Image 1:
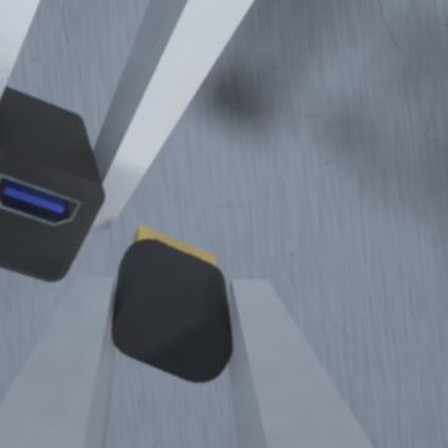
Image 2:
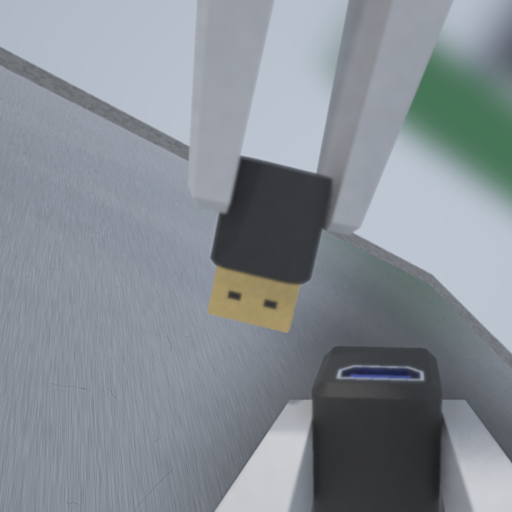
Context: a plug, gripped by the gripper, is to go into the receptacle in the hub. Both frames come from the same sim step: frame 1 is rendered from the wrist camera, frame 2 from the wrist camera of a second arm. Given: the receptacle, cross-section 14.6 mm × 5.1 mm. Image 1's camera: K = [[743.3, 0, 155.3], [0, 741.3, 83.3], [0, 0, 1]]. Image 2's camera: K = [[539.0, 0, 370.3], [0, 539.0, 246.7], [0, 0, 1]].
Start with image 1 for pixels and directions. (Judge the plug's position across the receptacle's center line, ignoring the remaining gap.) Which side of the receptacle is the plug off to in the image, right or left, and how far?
Right, 21 mm
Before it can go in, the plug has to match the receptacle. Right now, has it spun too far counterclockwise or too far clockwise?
counterclockwise
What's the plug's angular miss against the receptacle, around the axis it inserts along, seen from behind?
2 degrees counterclockwise
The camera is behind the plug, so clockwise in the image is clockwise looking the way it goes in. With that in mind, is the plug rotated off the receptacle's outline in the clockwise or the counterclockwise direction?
It's rotated off in the counterclockwise direction.
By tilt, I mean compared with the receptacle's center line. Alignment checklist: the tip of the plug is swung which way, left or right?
right
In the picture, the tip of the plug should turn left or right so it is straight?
left
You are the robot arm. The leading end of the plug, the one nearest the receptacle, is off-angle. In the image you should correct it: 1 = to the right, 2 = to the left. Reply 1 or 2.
2
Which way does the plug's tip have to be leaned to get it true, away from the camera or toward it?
Toward
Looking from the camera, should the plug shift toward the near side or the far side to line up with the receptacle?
Near side
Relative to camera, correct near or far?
Near
